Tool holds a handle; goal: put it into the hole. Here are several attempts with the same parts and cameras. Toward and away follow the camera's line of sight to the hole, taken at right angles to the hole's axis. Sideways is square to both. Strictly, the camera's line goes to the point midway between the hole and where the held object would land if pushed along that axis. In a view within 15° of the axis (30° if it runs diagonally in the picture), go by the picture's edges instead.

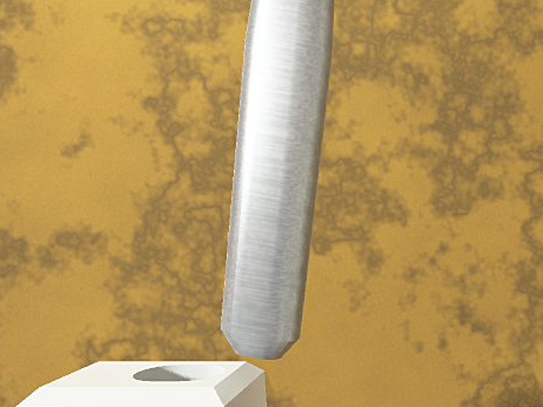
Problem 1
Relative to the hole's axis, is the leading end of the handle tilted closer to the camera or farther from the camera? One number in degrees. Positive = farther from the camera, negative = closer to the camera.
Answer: 4

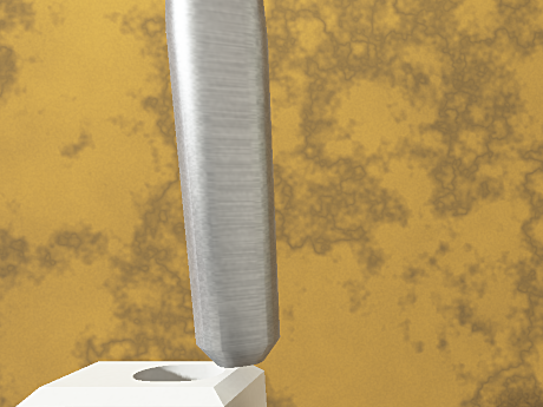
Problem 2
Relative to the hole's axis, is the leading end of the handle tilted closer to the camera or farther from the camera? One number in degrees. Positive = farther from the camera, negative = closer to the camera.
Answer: 9

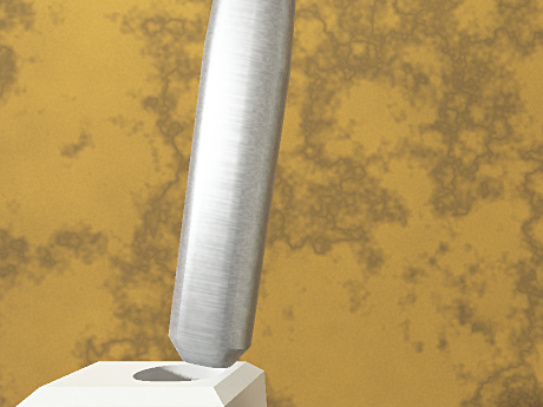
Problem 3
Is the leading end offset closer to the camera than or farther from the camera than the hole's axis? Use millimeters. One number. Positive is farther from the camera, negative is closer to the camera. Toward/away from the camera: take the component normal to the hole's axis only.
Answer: -2.3

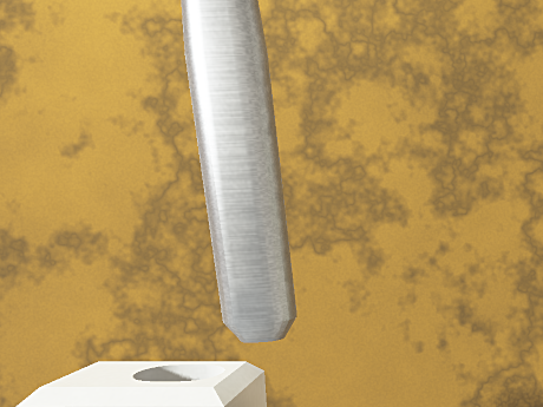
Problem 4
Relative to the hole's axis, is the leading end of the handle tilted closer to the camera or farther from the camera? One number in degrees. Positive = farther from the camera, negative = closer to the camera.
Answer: 0
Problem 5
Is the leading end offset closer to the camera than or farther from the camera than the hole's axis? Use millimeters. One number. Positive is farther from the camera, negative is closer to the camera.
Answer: 7.0

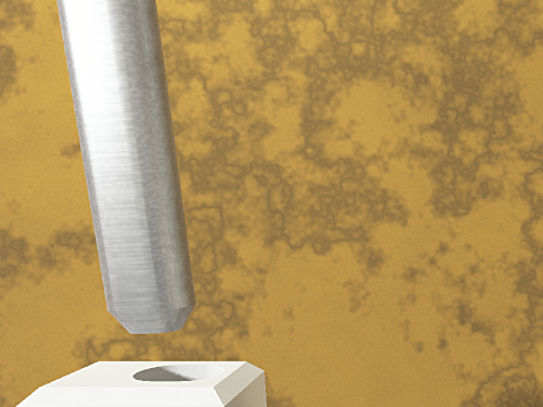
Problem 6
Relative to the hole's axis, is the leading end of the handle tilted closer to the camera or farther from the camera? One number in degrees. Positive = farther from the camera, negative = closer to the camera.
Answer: -1
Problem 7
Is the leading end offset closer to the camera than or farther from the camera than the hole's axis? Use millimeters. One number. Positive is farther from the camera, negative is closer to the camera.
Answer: -1.6

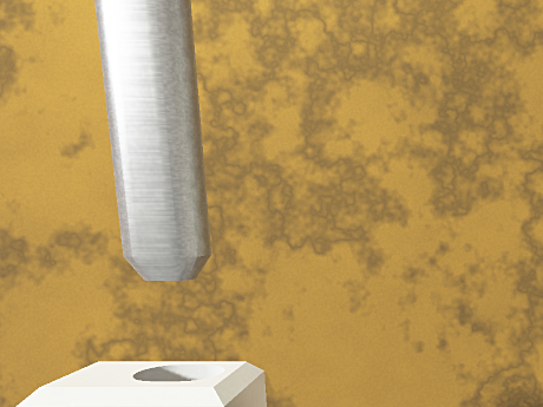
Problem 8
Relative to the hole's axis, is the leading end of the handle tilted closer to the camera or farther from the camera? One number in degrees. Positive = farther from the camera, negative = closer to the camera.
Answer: 0
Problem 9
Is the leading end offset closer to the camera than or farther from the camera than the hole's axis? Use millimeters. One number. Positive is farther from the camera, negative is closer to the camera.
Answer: 0.0

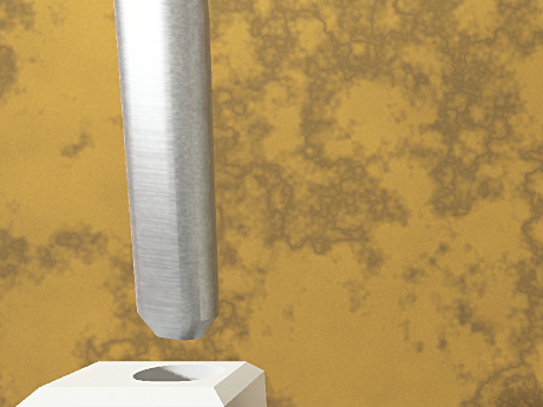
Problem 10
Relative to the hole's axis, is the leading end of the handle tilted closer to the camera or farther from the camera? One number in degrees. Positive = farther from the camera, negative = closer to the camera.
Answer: 6
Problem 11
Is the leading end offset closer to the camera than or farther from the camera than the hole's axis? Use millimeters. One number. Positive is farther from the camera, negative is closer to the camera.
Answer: 1.9

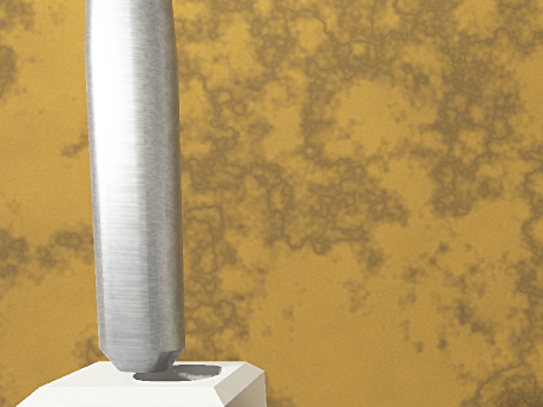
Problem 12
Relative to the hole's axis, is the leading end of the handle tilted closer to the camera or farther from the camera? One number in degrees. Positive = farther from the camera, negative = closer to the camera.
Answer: -2
